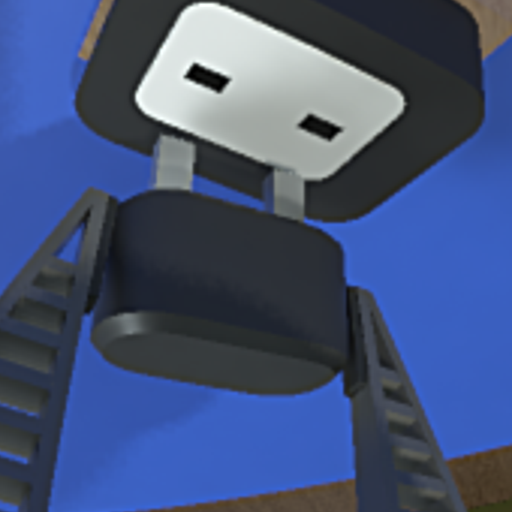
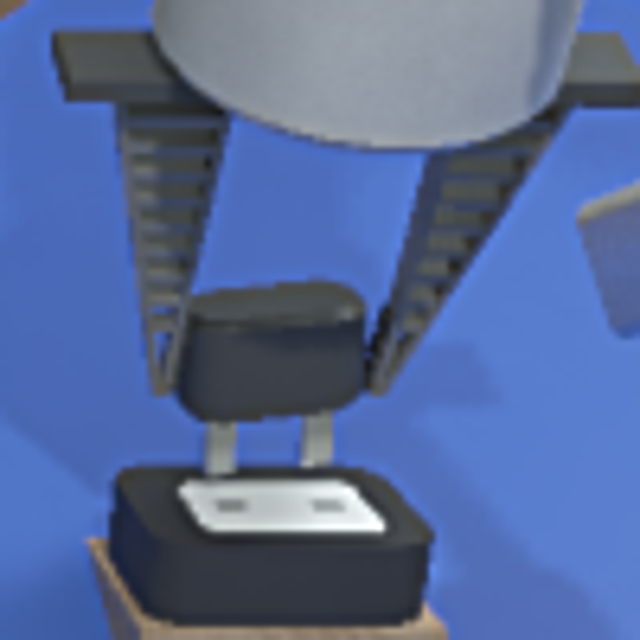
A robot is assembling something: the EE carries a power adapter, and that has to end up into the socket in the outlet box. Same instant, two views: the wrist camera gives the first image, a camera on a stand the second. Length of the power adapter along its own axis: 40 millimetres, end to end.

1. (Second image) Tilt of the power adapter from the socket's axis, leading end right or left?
Right

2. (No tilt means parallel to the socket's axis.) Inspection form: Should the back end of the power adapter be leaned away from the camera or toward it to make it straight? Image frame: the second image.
The back end should be leaned 5.1° away from the camera.

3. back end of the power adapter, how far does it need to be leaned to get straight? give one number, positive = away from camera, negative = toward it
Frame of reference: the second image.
+5.1°

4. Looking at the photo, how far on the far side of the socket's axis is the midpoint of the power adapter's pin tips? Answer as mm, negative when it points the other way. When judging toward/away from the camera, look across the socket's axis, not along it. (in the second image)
12.2

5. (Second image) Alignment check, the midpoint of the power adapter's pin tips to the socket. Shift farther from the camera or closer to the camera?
Closer

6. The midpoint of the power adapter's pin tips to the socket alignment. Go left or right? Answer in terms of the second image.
Right

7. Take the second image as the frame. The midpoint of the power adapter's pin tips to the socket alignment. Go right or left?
Right
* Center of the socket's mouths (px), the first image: (265,103)
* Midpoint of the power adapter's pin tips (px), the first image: (230,160)
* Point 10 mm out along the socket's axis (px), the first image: (256,149)
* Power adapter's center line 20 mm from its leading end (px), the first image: (226,257)
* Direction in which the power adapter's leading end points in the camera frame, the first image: [0.03, -0.87, 0.49]
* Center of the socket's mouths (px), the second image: (280,506)
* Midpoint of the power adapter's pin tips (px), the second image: (266,467)
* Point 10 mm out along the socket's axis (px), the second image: (285,463)
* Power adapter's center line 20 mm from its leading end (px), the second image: (269,384)
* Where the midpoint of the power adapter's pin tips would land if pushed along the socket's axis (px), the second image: (263,487)
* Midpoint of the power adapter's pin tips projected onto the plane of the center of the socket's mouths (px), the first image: (235,140)

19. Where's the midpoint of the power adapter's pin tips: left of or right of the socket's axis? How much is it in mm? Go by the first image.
4.0 mm left

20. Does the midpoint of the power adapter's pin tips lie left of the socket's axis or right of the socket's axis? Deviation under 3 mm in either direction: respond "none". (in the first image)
Left
